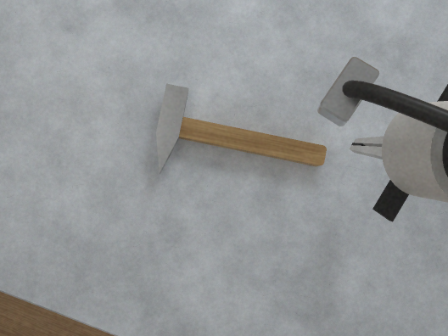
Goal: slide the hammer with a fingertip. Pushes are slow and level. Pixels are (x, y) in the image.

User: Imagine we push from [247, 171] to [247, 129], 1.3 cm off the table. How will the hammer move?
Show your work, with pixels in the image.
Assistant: In the image, it goes mostly up.
The center of mass is at [178, 124].
The push's line passes right of the center of mass.
Pushing up, right of the center of mass, turns it counterclockwise.
Answer: It slides, and turns counterclockwise by about 20° (seen from above).
